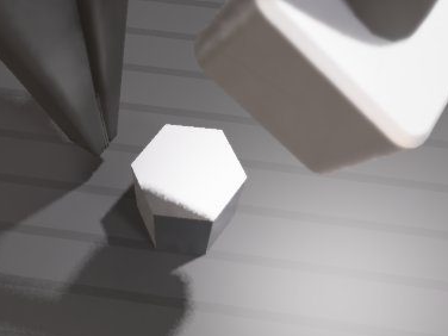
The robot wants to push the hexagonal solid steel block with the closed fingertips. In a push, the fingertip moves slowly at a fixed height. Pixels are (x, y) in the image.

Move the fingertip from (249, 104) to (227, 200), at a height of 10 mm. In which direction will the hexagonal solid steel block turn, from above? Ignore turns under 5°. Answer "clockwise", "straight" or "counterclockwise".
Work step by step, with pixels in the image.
In the image, it goes mostly down.
The center of mass is at (186, 193). Projected to the push's height, it's at (186, 201).
The push's line passes right of the center of mass.
Pushing down, right of the center of mass, turns it clockwise.
Answer: clockwise
